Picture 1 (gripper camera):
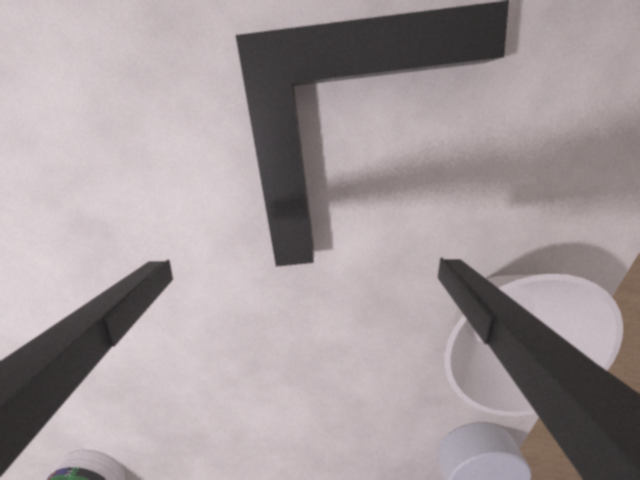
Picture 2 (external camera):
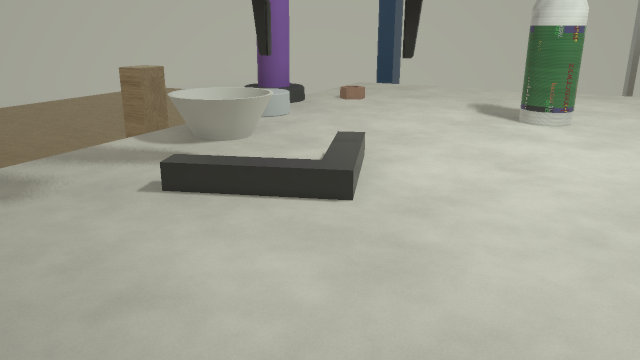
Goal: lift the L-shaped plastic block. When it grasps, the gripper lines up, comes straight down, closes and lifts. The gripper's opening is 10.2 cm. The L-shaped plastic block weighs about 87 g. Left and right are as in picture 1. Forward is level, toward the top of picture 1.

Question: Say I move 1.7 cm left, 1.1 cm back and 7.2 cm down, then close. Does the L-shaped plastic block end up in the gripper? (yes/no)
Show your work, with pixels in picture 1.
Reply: Open fingertips: [196, 231] and [367, 230]
Their height above the table: 0.9 cm
Way in: clear.
The fingers overlap it by 1.0 cm from their tips.
Width at the pads: 2.2 cm
Once gripped, the pads press on it head-on.
Weight: about 87 g
Center of mass: [329, 111], 7.0 cm horizontally from the middle of where it's gripped
The pads can hold that.
Answer: yes

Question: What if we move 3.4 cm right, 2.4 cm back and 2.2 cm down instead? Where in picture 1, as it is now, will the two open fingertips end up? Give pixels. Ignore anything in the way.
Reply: [271, 294] and [487, 293]

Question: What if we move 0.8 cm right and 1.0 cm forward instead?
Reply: [189, 244] and [464, 242]

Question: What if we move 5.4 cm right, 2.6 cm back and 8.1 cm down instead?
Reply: [315, 249] and [474, 248]
